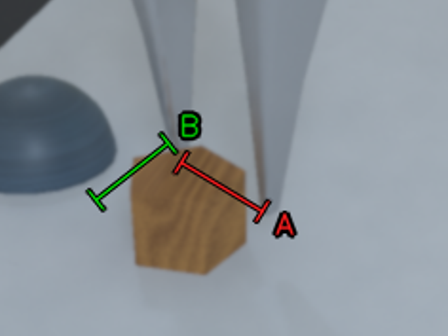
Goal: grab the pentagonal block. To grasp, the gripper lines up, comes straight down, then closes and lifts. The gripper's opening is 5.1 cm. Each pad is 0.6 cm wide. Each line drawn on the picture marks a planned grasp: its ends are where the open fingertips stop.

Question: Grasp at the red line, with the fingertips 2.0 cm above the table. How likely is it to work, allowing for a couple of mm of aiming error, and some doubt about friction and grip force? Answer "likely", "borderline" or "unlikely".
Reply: likely
